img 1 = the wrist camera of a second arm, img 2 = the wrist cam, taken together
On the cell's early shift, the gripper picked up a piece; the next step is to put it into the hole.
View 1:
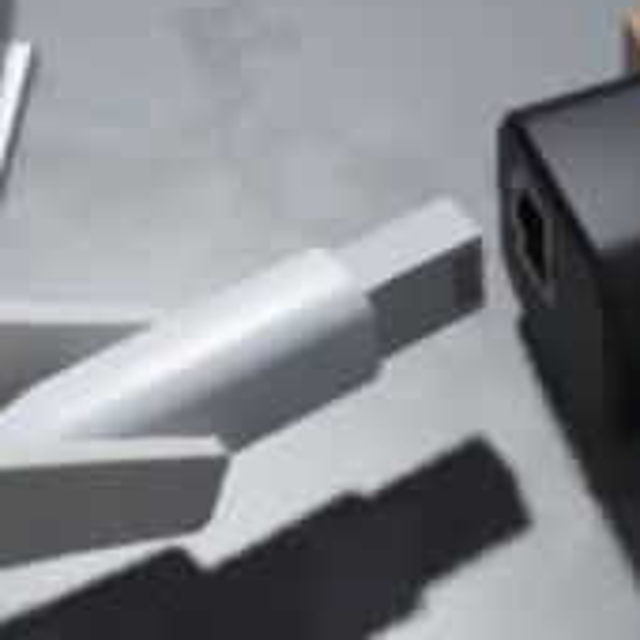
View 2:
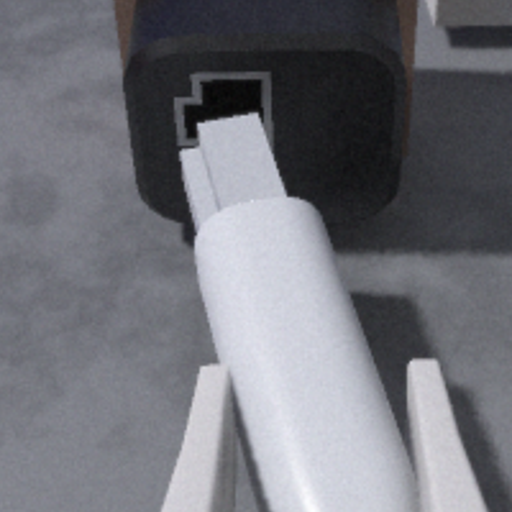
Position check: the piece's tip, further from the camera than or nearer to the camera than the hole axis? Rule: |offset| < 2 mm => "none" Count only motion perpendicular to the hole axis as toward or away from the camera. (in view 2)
none
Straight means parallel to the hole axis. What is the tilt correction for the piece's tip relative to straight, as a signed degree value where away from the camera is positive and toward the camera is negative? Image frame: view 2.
-2°
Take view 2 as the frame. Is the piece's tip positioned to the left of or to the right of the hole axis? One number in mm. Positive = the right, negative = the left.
0
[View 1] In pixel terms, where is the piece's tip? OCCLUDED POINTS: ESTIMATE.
(467, 251)
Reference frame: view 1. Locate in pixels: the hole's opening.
(534, 236)
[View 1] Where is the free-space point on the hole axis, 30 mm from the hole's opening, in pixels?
(271, 317)
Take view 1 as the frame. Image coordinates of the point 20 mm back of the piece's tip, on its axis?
(308, 332)
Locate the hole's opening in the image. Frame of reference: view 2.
(233, 120)
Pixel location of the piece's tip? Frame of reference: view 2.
(230, 157)
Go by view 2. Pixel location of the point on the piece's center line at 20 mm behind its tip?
(269, 283)
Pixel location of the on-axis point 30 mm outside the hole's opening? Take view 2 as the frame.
(225, 311)
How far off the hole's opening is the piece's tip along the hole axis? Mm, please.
8 mm
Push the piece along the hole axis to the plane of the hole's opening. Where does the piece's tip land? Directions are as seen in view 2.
(232, 113)
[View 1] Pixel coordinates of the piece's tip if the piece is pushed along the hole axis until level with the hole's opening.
(534, 230)
